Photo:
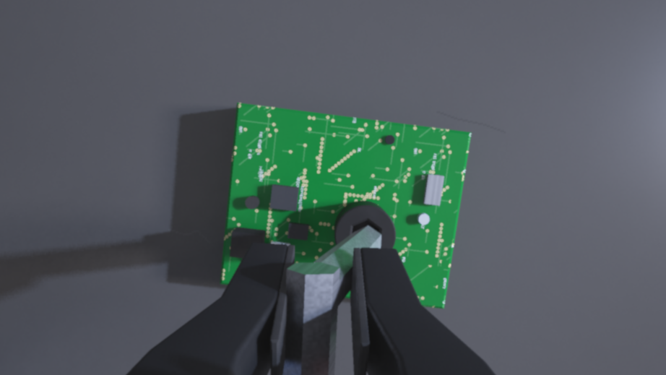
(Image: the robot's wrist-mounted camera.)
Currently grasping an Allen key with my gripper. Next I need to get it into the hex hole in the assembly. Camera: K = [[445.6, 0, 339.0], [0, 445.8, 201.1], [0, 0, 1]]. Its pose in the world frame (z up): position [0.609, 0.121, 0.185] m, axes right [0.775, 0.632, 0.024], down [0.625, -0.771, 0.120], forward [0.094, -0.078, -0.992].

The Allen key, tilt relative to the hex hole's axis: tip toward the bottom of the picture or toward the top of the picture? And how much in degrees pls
down, 2 degrees
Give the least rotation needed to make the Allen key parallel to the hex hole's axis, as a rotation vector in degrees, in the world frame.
[-8, 13, 0]
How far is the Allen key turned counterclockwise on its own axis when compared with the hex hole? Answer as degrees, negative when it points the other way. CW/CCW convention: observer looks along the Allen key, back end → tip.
4
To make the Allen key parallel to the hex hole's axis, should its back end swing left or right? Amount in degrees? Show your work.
Tip at (367, 240)
50 mm back along its center line: (322, 284)
If it were straight, that would be at (390, 295)
The difference has a component of 67.1 px left
At about 5.26 px/mm, that's 67.1 / 5.26 = 12.8 mm
Its back end leans asin(12.8 / 50) = 15° that way, so its tip points right
So: right, 15 degrees
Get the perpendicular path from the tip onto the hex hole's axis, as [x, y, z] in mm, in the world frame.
[0.0, 0.0, 0.0]
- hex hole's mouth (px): (365, 235)
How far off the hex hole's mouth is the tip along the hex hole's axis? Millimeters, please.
Unclear when looking along the axis: about 2 to 18 mm. A look from the side would settle it.
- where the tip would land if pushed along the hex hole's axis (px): (365, 235)
